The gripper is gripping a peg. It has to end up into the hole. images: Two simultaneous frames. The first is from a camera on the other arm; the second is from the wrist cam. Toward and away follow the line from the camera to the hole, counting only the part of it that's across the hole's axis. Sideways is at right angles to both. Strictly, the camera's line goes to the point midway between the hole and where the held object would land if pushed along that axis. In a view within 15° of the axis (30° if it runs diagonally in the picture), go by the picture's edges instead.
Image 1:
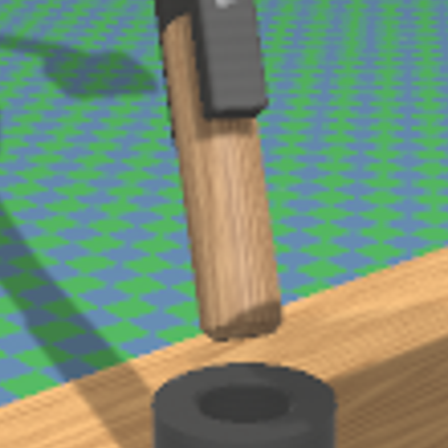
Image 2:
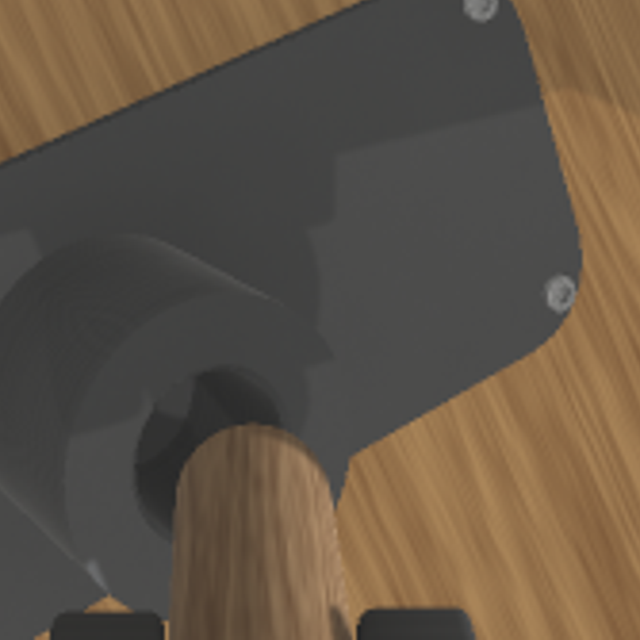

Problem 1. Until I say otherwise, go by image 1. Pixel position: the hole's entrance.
x=244, y=400

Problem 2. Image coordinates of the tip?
x=244, y=337

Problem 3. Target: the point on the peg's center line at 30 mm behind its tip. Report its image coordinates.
x=220, y=161

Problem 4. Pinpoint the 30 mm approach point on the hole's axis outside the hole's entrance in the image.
x=242, y=233

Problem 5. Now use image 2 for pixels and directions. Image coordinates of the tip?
x=253, y=493

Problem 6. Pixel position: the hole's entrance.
x=213, y=456

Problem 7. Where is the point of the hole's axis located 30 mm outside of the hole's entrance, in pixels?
x=377, y=574

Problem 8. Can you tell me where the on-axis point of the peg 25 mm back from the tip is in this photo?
x=258, y=615

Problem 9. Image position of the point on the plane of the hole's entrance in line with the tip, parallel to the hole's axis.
x=199, y=454

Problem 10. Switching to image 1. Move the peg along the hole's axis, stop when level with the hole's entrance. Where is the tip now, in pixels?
x=244, y=396

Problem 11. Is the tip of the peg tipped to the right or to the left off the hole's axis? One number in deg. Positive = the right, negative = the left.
7

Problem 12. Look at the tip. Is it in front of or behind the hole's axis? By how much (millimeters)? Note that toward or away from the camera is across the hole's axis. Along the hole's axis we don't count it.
behind, 1.6 mm

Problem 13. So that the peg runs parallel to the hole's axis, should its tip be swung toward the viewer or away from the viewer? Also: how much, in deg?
away, 27°

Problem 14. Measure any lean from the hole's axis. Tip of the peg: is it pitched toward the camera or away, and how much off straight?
Toward, 27°
